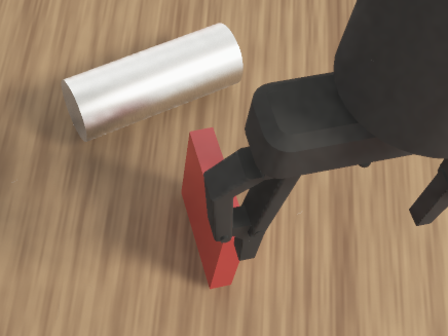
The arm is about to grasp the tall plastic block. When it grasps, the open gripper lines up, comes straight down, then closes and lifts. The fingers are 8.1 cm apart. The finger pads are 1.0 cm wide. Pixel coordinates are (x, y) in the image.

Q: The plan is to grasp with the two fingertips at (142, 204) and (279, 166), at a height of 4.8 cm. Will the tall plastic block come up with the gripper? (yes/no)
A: yes
